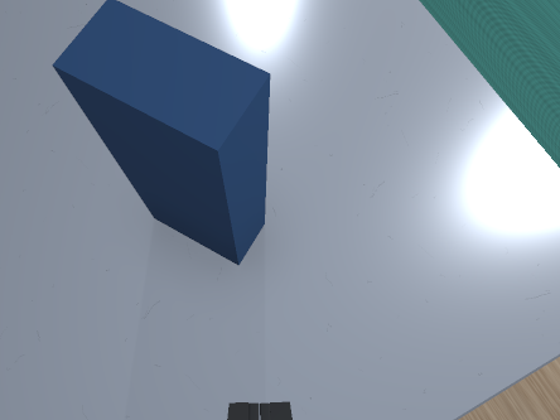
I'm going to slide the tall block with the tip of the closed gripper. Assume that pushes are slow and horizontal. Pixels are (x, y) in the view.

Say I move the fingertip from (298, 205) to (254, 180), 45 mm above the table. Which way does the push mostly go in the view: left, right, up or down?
left

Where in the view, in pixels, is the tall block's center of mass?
(192, 170)

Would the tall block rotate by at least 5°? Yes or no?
Yes
